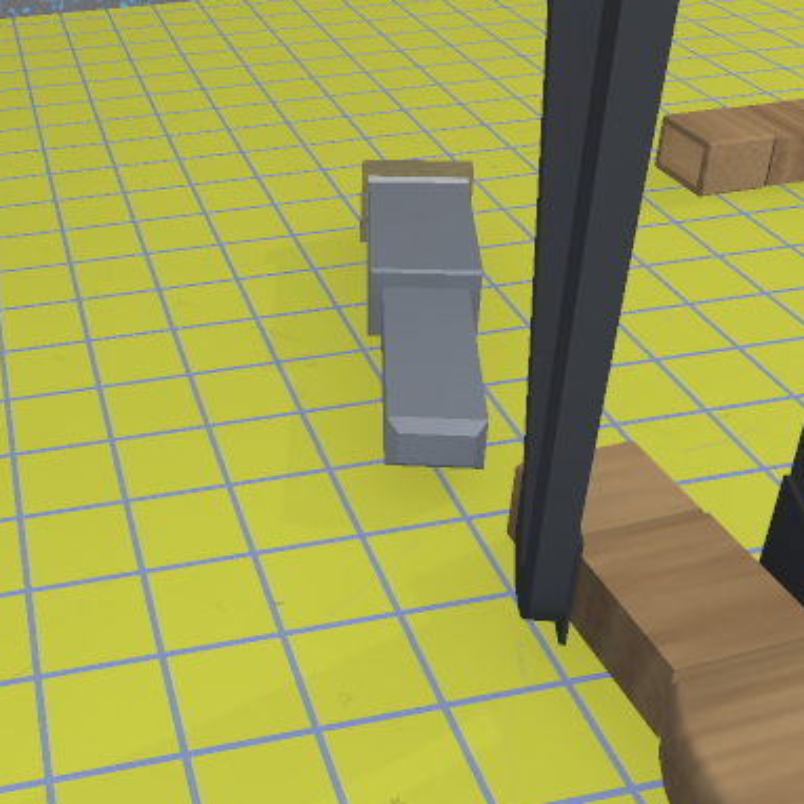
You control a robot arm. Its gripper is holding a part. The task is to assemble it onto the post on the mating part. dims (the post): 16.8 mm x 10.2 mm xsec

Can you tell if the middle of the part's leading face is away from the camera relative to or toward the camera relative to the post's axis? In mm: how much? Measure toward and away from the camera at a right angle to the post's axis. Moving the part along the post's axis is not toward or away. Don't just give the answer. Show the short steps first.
Leading end at [569, 487], post at [436, 450]
Gap along the axis ≈ 6.1 mm
Pushed straight on, it lands at [564, 464]
Its miss has a component of 30.3 px away from the camera
Scale that way ≈ 4.81 px/mm
Offset = 30.3 / 4.81 = 6.3 mm
Answer: Away, 6.3 mm
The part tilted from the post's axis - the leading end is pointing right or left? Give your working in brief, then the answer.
Leading end at [569, 487]
50 mm back along its center line: [776, 724]
If it were straight, that would be at [627, 736]
The difference has a component of 155.0 px right
At about 8.4 px/mm, that's 155.0 / 8.4 = 18.5 mm
Its rear end leans asin(18.5 / 50) = 22° that way, so its leading end points left
Answer: Left
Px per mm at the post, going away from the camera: 4.8
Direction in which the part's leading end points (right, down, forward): [-0.27, -0.49, 0.83]
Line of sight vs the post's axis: 37 degrees
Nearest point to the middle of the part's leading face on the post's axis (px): [437, 472]
